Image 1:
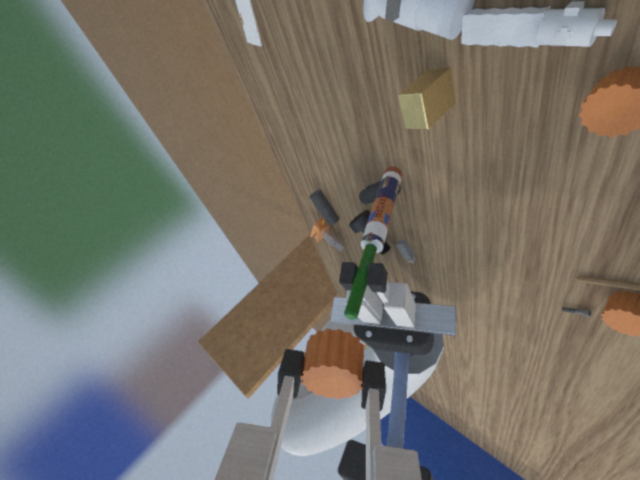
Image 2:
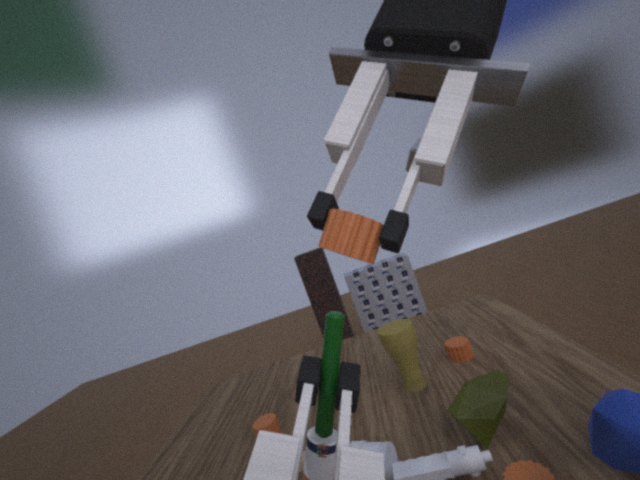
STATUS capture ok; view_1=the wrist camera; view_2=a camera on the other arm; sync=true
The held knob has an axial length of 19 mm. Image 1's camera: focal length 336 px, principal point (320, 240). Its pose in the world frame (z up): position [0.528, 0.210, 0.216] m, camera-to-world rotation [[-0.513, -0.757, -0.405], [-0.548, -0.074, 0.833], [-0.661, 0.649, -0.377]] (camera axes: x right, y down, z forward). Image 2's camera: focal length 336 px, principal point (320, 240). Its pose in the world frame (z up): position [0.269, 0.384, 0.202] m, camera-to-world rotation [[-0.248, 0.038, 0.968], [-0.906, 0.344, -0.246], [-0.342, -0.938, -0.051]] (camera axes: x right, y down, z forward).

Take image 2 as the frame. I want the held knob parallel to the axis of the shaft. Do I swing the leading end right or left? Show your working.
Leading end at (345, 255)
10 mm back along its center line: (352, 235)
If it were straight, that would be at (347, 234)
The difference has a component of 4.5 px right
At about 2.12 px/mm, that's 4.5 / 2.12 = 2.1 mm
Its rear end leans asin(2.1 / 10) = 12° that way, so its leading end points left
Answer: Right

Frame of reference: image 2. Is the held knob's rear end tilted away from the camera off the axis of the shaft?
Yes

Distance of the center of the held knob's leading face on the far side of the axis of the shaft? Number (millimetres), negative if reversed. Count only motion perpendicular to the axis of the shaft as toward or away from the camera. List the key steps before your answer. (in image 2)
Image 2: leading end at (345, 255), shaft at (335, 312)
Image 1: leading end at (335, 346), shaft at (350, 317)
Let g be the gap along the axis, d the offset away from image 2's camera, and s the offset to the right in image 2
s ≈ 1.8 mm
In image 2 it looks 26.8 mm out along the axis: 0.97 g + 0.25 d = 26.8
In image 1 it looks 15.3 mm out along the axis: 0.87 g - 0.46 d - 0.18 s = 15.3
Solving: g = 24.5 mm, d = 12.3 mm
Answer: 12.3
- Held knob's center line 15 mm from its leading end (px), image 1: (332, 375)
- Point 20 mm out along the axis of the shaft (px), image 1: (340, 350)
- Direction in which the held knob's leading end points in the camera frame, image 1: [0.13, -0.62, 0.78]
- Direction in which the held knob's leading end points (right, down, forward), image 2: [-0.31, 0.95, -0.03]
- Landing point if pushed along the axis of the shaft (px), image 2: (340, 306)
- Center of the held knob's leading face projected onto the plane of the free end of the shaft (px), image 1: (348, 304)

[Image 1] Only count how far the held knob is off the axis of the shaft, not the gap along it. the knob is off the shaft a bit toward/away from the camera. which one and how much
toward, 12.0 mm

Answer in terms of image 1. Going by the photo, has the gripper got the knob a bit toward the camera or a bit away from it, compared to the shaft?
A bit toward the camera, 12.0 mm.
